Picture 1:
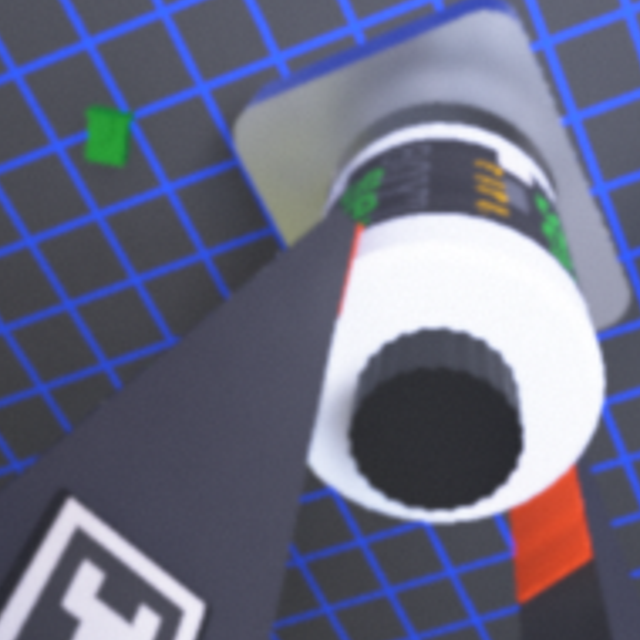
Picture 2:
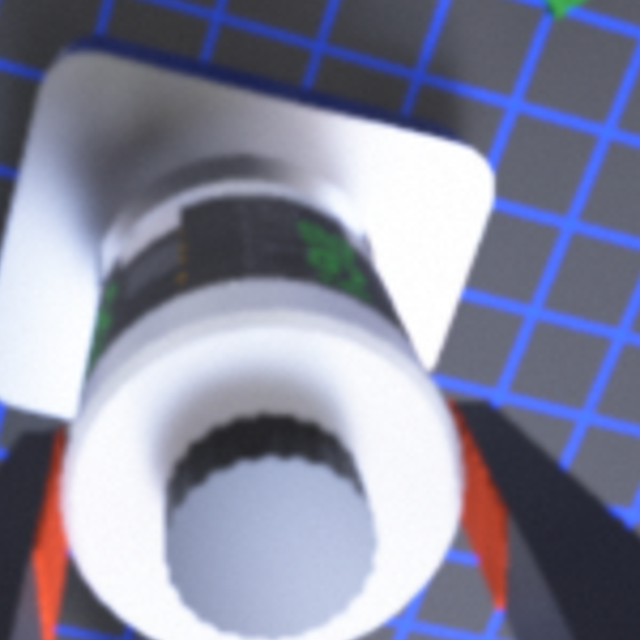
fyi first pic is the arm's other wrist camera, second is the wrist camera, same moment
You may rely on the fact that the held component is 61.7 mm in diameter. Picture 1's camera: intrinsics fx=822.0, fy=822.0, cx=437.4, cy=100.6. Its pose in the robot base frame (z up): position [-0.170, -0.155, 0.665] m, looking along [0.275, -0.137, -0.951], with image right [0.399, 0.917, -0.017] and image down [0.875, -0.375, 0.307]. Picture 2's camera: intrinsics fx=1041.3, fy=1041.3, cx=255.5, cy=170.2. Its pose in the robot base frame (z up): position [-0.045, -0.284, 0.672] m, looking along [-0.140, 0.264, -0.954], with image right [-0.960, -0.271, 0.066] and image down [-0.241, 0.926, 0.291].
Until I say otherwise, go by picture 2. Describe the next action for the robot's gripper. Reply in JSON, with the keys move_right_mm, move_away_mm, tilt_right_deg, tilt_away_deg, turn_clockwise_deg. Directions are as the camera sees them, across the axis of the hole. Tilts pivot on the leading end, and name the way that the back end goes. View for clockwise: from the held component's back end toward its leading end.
{"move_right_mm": 0.0, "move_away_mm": 0.0, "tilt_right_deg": 0, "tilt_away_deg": 0, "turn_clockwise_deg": 0}

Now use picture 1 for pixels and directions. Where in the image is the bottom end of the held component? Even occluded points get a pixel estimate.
x=441, y=233

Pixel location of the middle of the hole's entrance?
x=442, y=211

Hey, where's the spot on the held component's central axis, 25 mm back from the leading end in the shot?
x=440, y=282

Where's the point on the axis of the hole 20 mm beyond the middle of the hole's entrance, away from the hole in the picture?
x=441, y=245

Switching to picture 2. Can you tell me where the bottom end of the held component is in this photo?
x=242, y=316

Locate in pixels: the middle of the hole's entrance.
x=238, y=291

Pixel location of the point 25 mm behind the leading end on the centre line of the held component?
x=249, y=373

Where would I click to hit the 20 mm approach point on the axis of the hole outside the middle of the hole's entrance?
x=243, y=330

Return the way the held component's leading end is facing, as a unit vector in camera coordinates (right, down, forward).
[-0.07, -0.29, 0.95]

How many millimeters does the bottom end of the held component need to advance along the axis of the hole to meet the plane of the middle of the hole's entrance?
13 mm

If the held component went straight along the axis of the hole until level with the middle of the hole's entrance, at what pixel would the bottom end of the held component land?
x=238, y=291

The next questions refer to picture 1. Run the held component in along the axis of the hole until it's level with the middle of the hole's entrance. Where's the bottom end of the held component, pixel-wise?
x=442, y=211

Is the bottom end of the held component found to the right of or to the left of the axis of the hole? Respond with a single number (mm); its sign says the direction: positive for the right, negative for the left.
0
